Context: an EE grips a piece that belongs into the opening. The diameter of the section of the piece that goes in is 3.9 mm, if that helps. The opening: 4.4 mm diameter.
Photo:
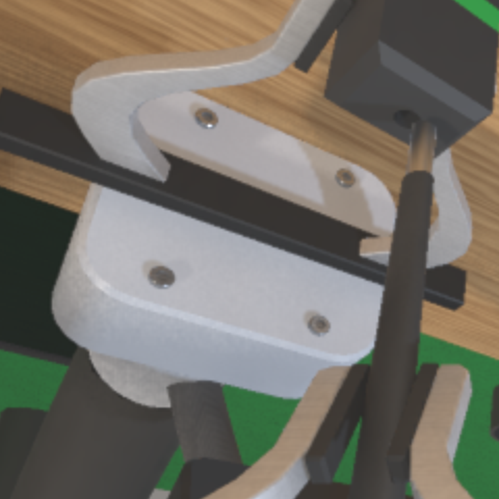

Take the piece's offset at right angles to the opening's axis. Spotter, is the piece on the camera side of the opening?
Yes
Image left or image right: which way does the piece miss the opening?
Image right
